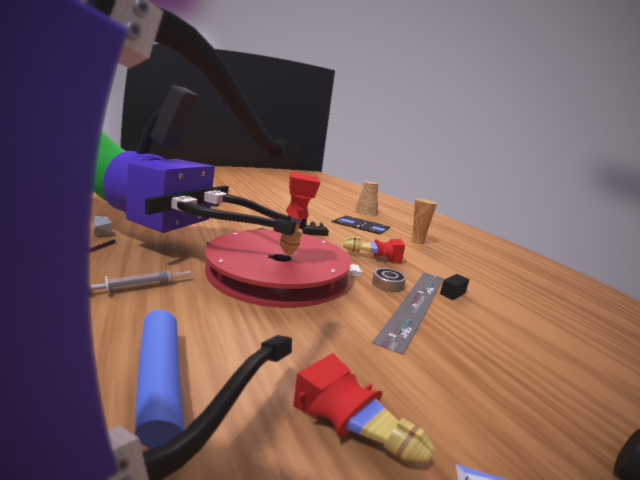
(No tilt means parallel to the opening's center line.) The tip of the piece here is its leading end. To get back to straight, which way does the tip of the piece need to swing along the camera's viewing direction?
Toward the camera

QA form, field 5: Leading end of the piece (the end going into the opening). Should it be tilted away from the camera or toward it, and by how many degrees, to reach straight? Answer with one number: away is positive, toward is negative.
-3.6°

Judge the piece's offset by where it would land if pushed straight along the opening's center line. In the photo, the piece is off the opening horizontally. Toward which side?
The right side

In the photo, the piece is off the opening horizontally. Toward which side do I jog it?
The left side

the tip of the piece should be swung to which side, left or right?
right

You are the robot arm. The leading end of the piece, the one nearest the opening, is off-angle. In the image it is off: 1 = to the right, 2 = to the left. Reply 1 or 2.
2
